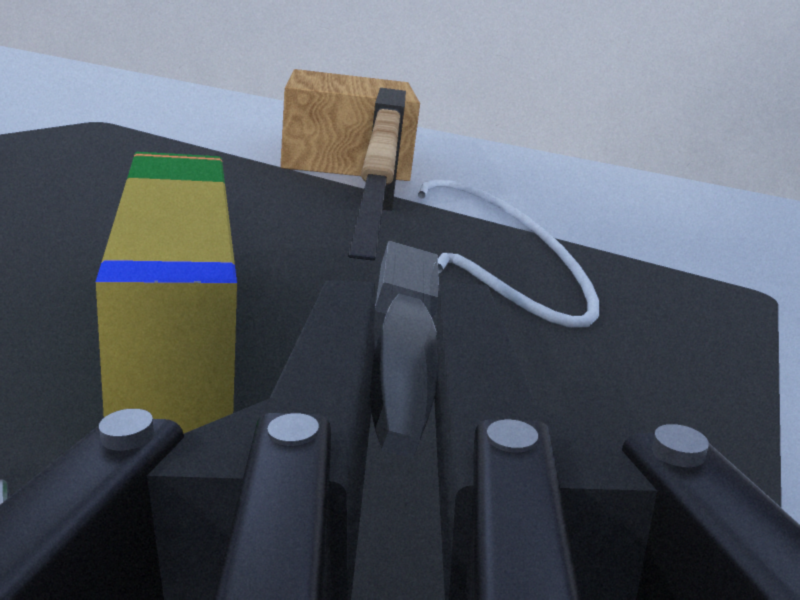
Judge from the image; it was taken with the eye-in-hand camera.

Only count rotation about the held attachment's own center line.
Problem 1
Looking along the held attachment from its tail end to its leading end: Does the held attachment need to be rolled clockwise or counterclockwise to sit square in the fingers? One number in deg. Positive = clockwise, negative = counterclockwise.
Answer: -15

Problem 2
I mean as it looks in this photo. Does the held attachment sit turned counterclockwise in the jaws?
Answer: No
